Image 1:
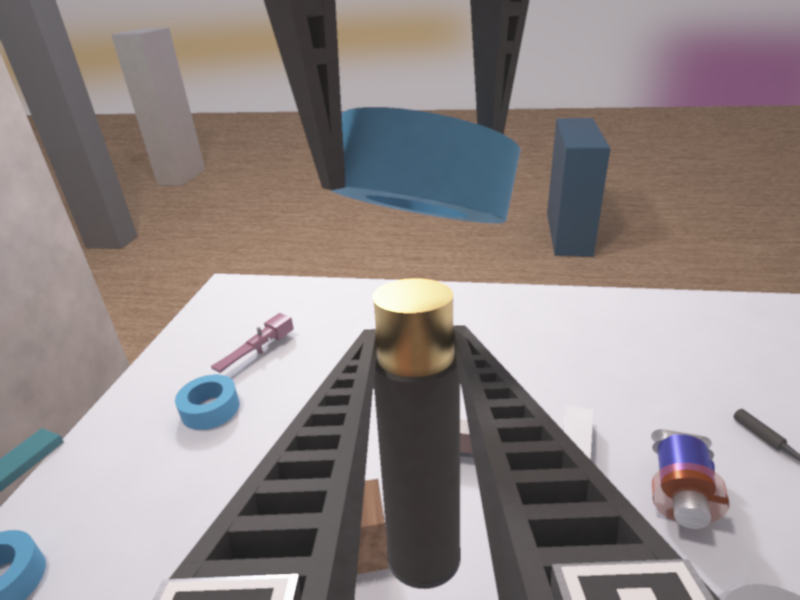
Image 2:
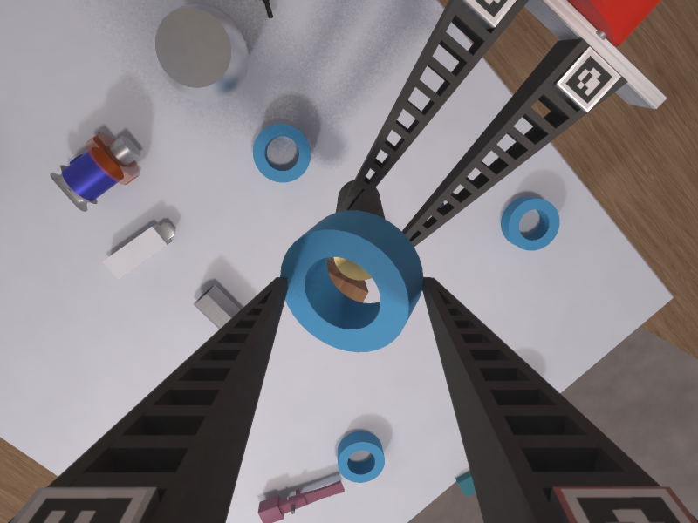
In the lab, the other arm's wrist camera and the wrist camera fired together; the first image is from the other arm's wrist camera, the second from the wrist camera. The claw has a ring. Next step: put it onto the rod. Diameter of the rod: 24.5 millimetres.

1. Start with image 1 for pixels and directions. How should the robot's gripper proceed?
Swing the ring's tail end 13 deg left and 20 deg towards the camera, pivoting on its leading end. Move the ring 2 mm left and 2 mm away from the camera. Then guide it straight on.
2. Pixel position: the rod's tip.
(413, 294)
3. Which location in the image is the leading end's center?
(416, 206)
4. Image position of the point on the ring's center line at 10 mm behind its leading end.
(423, 170)
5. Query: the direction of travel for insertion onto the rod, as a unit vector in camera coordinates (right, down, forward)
[0.04, 0.90, 0.43]
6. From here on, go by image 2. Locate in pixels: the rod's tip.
(360, 255)
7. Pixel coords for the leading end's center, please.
(361, 270)
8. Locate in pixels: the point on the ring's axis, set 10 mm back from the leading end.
(351, 282)
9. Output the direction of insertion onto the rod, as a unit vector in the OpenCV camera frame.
[0.00, -0.34, 0.94]
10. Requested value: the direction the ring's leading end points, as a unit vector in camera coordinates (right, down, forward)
[0.38, -0.44, 0.82]
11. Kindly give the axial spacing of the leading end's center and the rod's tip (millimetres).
28
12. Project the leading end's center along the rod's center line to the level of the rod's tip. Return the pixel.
(360, 248)
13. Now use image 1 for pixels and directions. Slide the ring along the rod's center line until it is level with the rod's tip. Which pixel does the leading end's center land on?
(420, 297)
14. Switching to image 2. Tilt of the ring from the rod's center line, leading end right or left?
Right
